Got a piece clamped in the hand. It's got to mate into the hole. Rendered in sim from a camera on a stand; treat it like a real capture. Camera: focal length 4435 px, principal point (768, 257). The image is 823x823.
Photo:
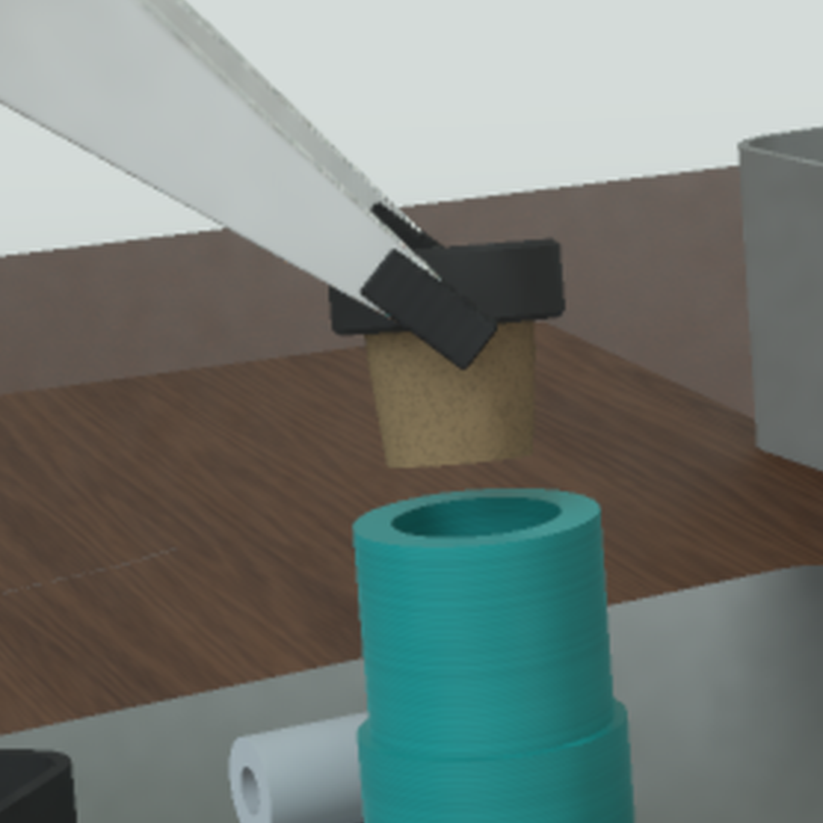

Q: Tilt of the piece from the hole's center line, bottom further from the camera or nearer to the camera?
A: nearer
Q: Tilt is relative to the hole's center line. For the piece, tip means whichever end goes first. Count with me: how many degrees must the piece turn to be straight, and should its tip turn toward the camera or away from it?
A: 9 degrees, away from the camera.
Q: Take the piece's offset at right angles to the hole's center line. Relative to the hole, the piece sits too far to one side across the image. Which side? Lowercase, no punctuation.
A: left
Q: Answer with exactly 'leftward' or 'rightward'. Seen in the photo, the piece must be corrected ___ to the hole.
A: rightward
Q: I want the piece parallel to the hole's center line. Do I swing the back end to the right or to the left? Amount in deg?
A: 0°
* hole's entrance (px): (476, 516)
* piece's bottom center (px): (460, 460)
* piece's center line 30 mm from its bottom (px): (444, 265)
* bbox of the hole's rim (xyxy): [391, 497, 561, 537]
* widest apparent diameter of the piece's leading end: 146 px
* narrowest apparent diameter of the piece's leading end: 8 px
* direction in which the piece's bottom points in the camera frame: [0.08, 1.00, 0.01]
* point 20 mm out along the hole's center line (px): (466, 390)
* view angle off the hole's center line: 77°
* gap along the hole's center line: 9.2 mm
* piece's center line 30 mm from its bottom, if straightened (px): (445, 268)
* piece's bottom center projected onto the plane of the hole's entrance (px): (464, 518)
